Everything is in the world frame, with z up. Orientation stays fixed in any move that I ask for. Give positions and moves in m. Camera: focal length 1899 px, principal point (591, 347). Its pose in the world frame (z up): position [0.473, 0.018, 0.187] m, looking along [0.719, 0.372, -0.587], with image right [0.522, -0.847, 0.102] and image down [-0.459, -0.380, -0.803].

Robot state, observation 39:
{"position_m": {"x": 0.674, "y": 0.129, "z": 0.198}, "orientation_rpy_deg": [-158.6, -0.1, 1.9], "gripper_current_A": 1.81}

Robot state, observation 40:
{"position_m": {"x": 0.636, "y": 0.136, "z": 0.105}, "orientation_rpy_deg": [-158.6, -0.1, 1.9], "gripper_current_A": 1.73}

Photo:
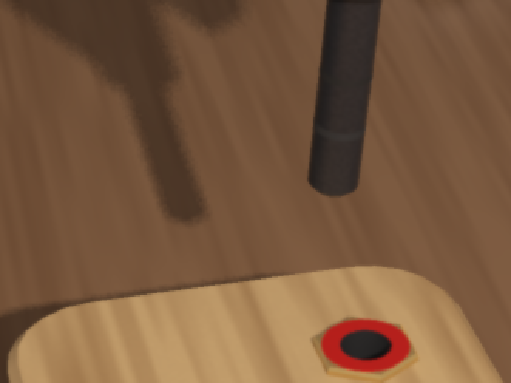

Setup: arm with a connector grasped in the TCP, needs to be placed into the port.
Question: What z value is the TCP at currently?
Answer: 0.105
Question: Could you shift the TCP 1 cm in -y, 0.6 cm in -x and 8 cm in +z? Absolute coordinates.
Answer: {"x": 0.630, "y": 0.126, "z": 0.185}
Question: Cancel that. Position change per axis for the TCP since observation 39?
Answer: {"x": -0.038, "y": 0.007, "z": -0.093}
